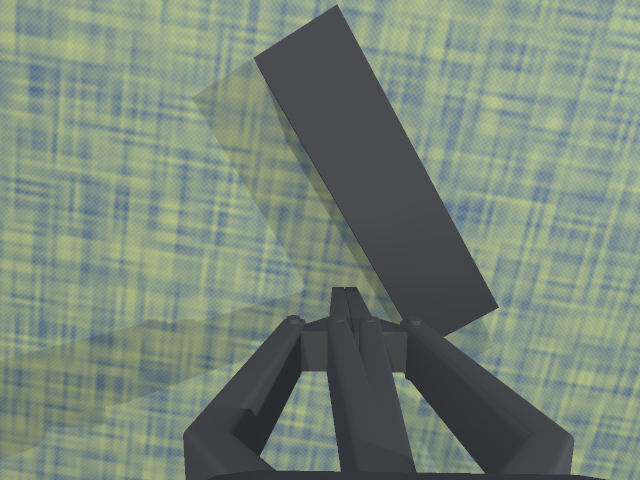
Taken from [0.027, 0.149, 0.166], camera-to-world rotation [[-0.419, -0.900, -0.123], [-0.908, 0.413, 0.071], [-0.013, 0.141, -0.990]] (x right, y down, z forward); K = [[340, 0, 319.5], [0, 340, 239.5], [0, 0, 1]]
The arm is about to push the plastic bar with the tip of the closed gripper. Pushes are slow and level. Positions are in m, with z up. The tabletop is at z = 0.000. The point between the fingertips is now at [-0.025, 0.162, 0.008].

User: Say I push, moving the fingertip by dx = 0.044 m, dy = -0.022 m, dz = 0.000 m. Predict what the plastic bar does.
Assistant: It slides along with almost no turn.

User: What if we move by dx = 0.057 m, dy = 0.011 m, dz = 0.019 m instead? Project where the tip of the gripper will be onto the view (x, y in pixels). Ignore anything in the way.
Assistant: [265, 204]
